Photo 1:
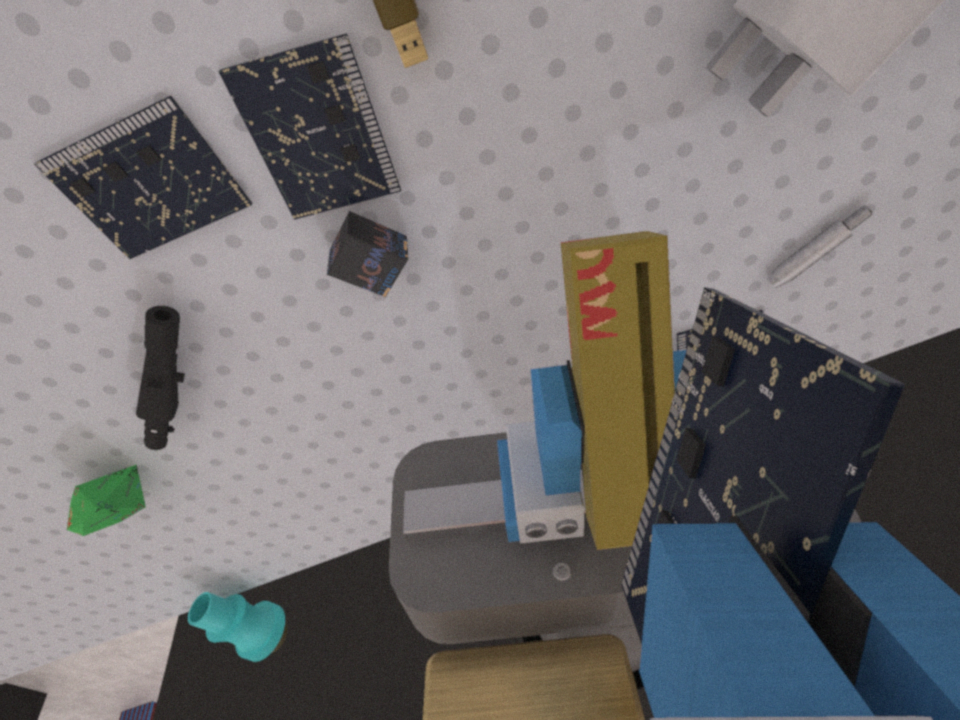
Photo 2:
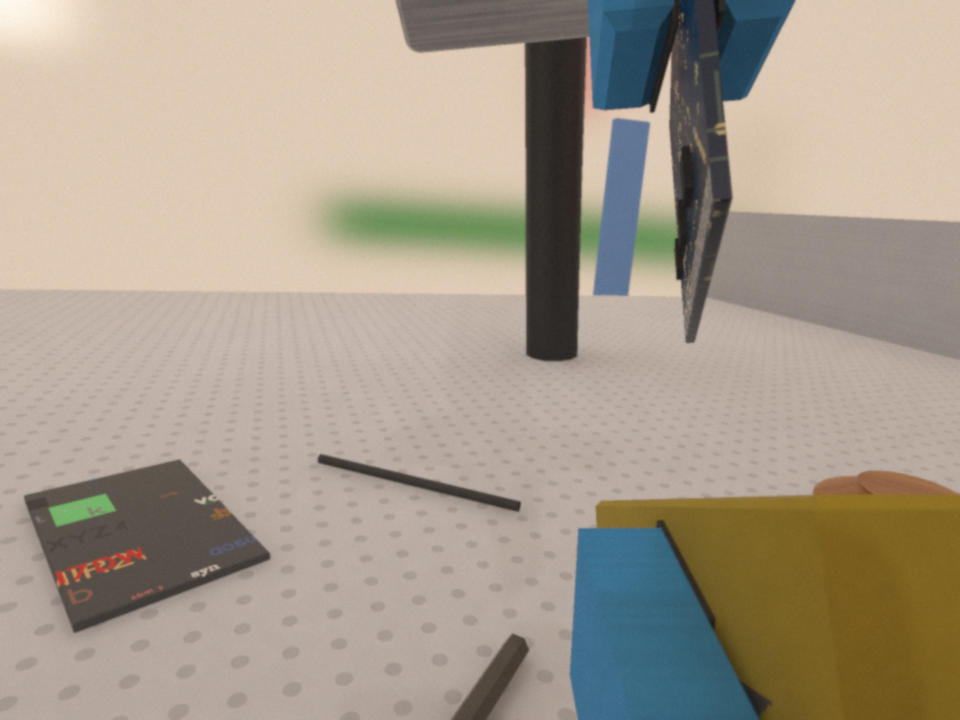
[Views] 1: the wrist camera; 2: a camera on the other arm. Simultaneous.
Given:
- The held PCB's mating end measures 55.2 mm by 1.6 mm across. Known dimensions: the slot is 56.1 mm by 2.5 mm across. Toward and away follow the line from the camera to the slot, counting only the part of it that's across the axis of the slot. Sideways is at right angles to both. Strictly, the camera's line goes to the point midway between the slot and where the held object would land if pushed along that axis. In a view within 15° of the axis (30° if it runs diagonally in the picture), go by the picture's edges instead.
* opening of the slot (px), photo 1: [649, 396]
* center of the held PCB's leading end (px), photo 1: [663, 448]
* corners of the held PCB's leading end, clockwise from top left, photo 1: [702, 291], [712, 293], [630, 582], [621, 580]
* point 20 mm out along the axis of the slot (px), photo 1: [680, 433]
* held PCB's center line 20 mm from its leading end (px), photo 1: [707, 515]
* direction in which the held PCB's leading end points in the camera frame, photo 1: [0.00, -0.31, 0.95]
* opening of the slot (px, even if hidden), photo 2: [761, 499]
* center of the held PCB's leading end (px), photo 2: [701, 296]
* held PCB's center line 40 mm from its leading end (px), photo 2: [679, 33]
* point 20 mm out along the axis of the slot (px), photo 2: [743, 338]
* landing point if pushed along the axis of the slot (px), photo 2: [720, 499]
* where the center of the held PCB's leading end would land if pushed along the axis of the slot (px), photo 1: [627, 397]

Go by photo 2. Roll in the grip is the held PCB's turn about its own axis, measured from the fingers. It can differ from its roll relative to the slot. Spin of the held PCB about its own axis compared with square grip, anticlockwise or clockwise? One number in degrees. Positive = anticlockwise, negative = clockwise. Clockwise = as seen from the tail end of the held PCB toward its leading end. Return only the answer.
-10

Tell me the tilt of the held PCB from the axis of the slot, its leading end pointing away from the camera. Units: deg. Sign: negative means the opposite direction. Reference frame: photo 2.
+2

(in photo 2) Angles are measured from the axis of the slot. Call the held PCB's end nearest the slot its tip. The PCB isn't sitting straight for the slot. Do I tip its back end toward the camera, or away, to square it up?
Away

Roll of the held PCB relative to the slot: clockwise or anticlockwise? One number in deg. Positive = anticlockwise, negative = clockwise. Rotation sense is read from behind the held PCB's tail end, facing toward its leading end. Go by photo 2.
-17

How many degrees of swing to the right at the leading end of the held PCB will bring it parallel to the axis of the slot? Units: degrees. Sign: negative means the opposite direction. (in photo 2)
+1

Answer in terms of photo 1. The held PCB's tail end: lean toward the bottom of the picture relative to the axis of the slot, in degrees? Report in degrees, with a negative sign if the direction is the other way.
+2
